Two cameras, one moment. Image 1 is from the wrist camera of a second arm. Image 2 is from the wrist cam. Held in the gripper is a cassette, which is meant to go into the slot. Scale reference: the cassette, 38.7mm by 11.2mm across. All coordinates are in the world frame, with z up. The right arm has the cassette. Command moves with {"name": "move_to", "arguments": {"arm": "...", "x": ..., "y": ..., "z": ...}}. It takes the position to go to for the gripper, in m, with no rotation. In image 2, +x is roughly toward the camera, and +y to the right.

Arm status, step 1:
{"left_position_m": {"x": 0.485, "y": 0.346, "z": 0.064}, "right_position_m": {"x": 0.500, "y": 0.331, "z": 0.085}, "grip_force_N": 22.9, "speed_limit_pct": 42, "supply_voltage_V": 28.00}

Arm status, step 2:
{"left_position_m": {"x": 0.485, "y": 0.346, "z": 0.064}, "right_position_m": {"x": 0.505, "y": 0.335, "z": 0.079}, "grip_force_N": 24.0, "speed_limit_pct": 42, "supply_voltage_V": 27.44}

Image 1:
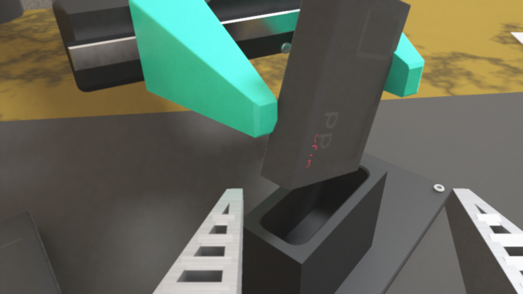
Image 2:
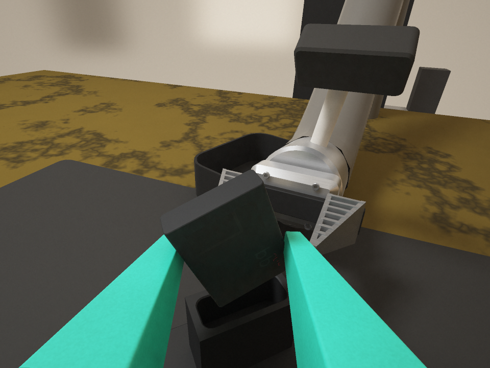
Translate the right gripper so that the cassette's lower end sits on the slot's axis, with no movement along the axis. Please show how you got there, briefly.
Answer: Now at {"x": 0.505, "y": 0.335, "z": 0.079}
Move by {"x": 0.002, "y": -0.004, "z": 0.000}
x: 0.505 + 0.002 = 0.507
y: 0.335 - 0.004 = 0.331
z: 0.079 + 0.000 = 0.079
So: {"name": "move_to", "arguments": {"arm": "right", "x": 0.507, "y": 0.331, "z": 0.079}}
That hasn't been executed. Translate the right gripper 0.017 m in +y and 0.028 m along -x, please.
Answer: {"name": "move_to", "arguments": {"arm": "right", "x": 0.477, "y": 0.352, "z": 0.079}}
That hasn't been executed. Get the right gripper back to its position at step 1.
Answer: {"name": "move_to", "arguments": {"arm": "right", "x": 0.500, "y": 0.331, "z": 0.085}}
